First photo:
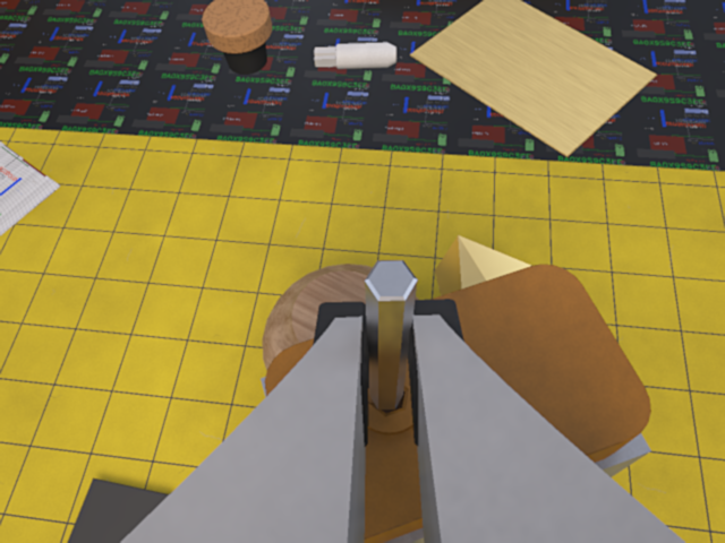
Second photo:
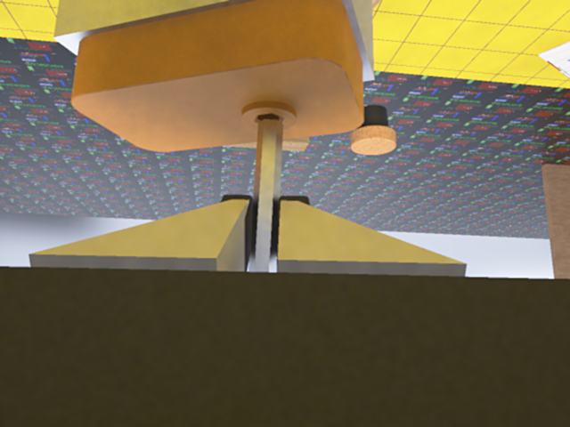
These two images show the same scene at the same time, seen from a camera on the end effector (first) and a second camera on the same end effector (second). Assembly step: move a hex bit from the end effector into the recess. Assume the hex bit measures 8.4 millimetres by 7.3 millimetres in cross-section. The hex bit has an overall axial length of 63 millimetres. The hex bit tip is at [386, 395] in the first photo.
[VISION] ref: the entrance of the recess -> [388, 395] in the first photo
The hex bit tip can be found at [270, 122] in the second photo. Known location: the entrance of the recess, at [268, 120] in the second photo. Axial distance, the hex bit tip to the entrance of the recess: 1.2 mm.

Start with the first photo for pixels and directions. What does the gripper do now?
Turn the hex bit 19 deg counterclockwise, as seen from its tail end. Shift the hex bit 0.7 mm right. Then guide it straight in.
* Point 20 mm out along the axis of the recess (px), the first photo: [388, 367]
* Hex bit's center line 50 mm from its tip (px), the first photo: [389, 312]
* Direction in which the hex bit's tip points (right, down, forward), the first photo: [0.03, 0.48, 0.88]
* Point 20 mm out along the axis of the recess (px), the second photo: [267, 177]
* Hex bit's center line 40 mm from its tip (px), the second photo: [263, 240]
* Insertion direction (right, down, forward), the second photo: [0.02, -0.97, 0.23]
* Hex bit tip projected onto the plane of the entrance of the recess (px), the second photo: [270, 119]
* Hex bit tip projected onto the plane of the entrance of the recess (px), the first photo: [386, 396]
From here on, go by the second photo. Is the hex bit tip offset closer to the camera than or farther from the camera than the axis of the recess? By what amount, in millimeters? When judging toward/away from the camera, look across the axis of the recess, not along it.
Closer, 0.3 mm
